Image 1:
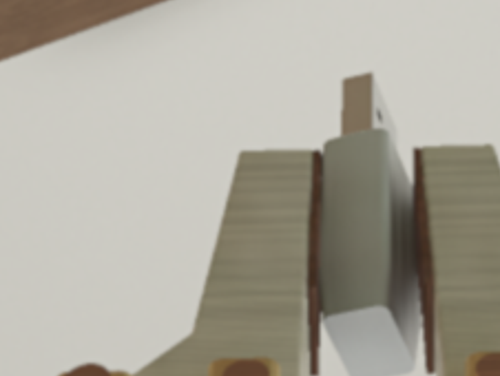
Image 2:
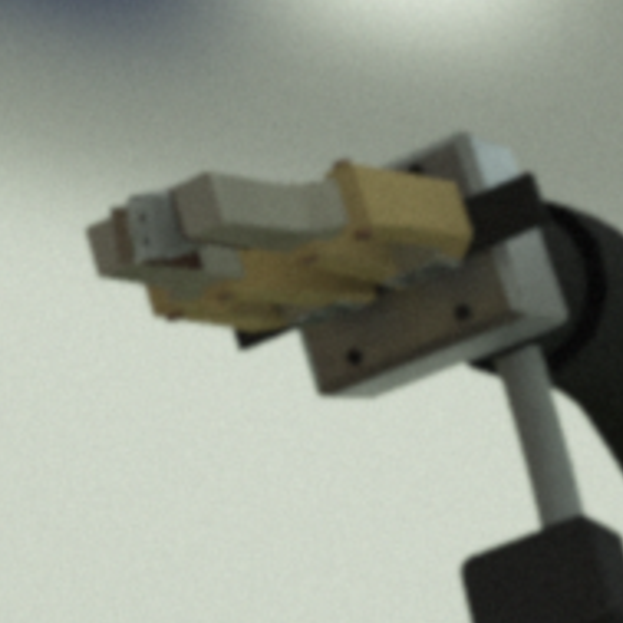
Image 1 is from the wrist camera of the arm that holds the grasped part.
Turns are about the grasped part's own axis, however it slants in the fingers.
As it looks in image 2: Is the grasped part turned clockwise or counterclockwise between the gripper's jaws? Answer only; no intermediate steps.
Clockwise

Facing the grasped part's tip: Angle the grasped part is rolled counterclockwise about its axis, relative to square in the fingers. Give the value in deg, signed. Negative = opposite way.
-17

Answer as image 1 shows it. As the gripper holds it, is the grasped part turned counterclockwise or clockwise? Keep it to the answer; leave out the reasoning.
Counterclockwise
